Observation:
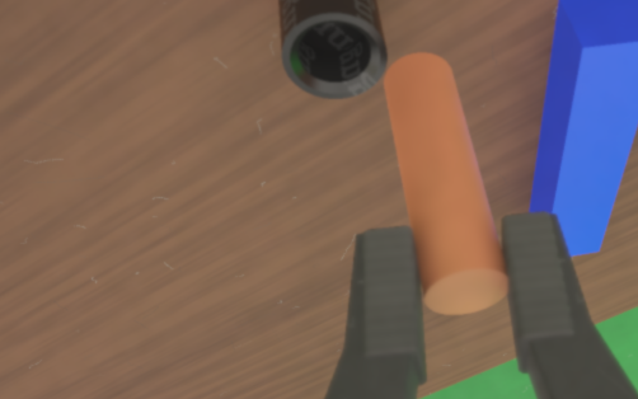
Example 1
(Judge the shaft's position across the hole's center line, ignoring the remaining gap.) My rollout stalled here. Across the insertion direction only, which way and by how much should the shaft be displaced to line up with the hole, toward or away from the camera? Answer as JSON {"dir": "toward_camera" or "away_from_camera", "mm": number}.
{"dir": "toward_camera", "mm": 4.5}

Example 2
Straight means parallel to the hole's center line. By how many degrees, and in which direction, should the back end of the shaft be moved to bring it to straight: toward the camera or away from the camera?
2°, toward the camera

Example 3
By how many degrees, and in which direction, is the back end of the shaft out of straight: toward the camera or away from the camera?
2°, away from the camera

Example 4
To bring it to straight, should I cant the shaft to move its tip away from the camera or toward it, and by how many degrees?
Tip away from the camera, 2°

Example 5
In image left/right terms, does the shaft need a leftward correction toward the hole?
Yes
